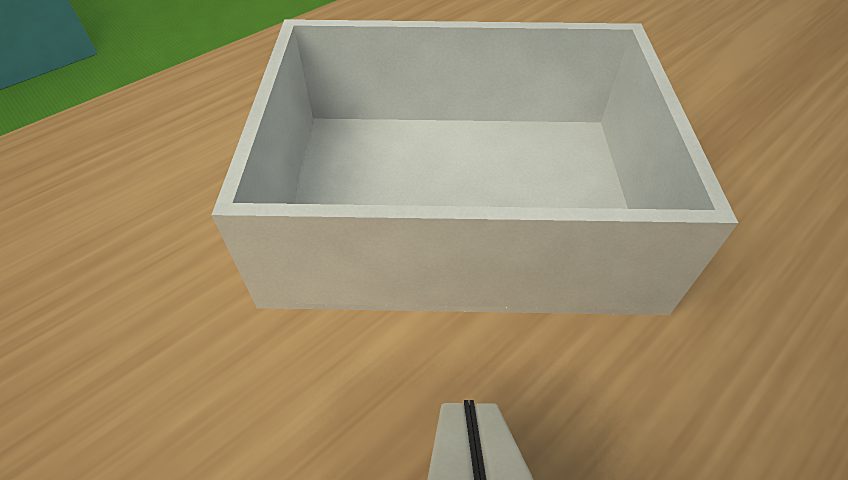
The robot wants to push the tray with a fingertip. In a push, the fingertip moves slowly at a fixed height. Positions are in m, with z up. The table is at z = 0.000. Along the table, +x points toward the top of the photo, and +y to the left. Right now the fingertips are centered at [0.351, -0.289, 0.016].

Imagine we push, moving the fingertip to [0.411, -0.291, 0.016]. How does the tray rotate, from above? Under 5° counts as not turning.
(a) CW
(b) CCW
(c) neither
c

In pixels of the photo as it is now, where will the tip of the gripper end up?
[465, 229]

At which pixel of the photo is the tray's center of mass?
[461, 169]

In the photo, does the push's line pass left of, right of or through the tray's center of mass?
Through it

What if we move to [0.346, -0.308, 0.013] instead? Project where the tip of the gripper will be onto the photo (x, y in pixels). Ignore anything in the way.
[553, 459]

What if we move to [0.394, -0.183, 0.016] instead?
[82, 276]

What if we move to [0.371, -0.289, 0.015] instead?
[463, 353]
